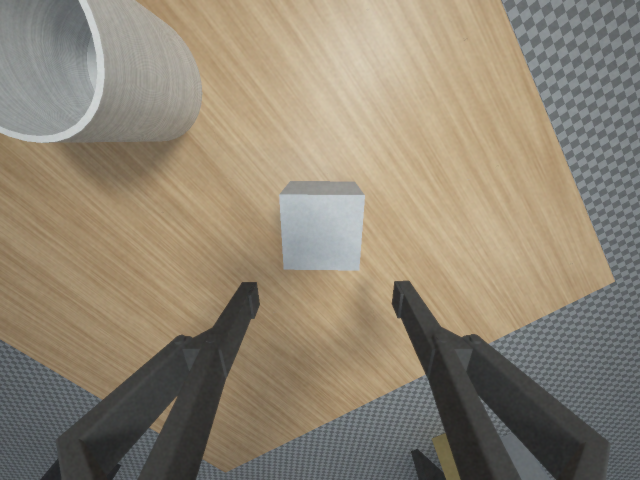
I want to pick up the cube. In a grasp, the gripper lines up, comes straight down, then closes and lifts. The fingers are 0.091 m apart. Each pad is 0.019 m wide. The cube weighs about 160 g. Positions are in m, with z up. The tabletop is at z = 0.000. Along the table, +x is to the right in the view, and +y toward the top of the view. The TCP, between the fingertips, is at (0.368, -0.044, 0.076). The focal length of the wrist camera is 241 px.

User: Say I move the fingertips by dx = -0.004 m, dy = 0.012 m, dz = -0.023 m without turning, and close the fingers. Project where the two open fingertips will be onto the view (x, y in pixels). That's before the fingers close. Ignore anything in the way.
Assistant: (259, 261) and (381, 260)

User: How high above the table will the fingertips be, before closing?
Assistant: 0.053 m

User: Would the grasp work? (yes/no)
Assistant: yes

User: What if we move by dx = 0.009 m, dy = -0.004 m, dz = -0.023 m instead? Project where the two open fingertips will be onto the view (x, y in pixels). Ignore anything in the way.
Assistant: (277, 280) and (395, 279)

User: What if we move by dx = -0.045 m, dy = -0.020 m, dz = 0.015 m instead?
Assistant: (188, 330) and (325, 330)

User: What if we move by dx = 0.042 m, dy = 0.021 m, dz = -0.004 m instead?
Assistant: (319, 263) and (458, 262)

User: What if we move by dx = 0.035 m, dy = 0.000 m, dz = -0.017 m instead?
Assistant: (311, 280) and (434, 279)

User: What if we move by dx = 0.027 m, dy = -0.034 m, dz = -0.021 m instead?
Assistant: (302, 312) and (414, 312)

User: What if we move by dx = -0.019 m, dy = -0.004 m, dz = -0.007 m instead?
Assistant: (235, 291) and (362, 290)

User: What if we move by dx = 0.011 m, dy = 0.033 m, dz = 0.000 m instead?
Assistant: (270, 250) and (416, 248)
